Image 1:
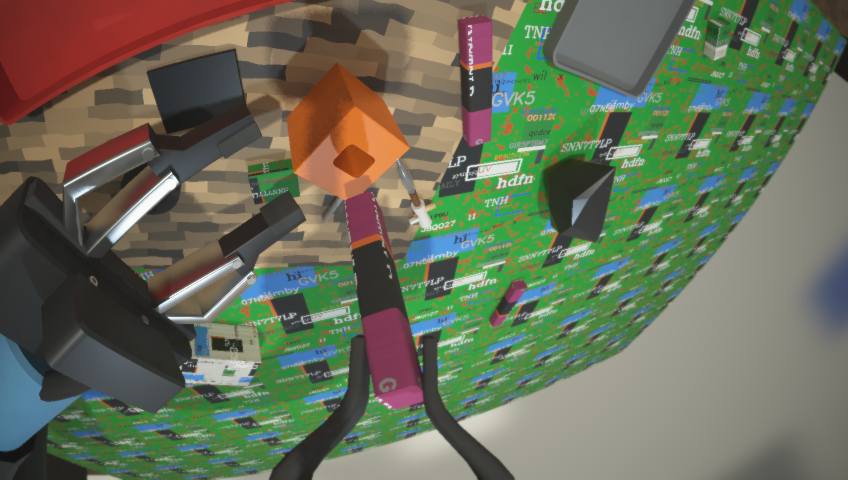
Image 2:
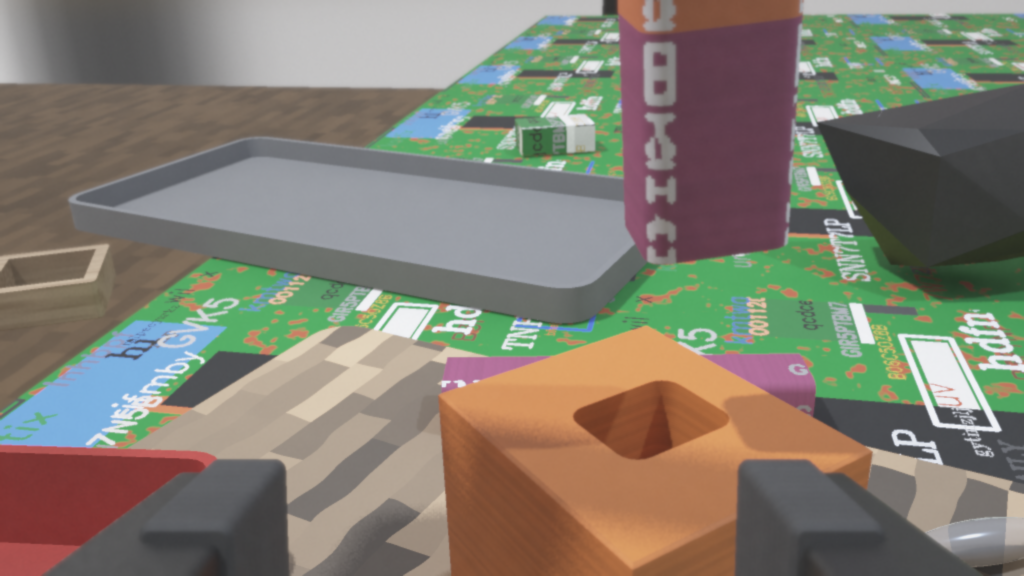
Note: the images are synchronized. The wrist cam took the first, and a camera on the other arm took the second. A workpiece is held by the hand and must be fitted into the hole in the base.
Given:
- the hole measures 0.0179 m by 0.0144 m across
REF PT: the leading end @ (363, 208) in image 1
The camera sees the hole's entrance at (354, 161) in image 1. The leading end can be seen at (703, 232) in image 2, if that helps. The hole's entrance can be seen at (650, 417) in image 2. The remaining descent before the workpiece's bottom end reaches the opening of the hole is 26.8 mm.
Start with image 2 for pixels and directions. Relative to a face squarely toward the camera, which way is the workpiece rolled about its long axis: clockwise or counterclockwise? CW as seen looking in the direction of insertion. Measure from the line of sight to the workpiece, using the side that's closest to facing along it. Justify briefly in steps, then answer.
Across its leading end, its midline runs from (633, 242) to (772, 222)
Square to the camera, that would run from (631, 232) to (777, 232)
So it's rolled about 18° counterclockwise
Final answer: Counterclockwise

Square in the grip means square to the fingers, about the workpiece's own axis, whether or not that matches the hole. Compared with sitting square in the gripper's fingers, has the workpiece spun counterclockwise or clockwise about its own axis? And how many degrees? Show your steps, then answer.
Across its leading end, its midline runs from (633, 242) to (772, 222)
Square in the fingers, that would run from (631, 233) to (777, 230)
So it's rolled about 15° counterclockwise
Final answer: 15 deg counterclockwise

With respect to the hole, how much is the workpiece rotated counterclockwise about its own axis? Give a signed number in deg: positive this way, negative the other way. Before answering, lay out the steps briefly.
Across its leading end, its midline runs from (633, 242) to (772, 222)
Matched to the hole, that would run from (648, 254) to (754, 211)
So it's rolled about 25° clockwise
Final answer: -25

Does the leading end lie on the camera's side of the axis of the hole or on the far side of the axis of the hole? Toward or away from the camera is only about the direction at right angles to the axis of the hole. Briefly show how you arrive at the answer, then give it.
Image 2: leading end at (703, 232), hole at (650, 417)
Image 1: leading end at (363, 208), hole at (354, 161)
Let g be the gap along the axis, d the offset away from image 2's camera, and s the offset to the right in image 2
s ≈ 5.4 mm
In image 2 it looks 21.8 mm out along the axis: 0.85 g + 0.52 d - 0.01 s = 21.8
In image 1 it looks -2.8 mm across the axis (right is positive): 0.98 d - 0.19 s = -2.8
Solving: g = 26.8 mm, d = -1.8 mm
Final answer: Camera's side

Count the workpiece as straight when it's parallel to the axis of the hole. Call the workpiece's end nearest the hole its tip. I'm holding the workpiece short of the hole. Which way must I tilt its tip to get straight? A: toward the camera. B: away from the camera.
A

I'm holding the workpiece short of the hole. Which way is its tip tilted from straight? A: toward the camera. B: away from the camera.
B
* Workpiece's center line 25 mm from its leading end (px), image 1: (371, 250)
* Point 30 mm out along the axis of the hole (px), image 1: (368, 203)
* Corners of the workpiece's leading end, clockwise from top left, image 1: (342, 200), (371, 189), (384, 215), (357, 225)
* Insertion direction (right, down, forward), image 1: [-0.33, -0.73, 0.60]
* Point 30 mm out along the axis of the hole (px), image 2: (658, 200)
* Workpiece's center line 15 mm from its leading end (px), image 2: (705, 108)
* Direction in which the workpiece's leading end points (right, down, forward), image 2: [0.09, 0.87, 0.49]
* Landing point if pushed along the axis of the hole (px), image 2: (691, 427)
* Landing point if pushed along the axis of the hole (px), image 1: (351, 171)
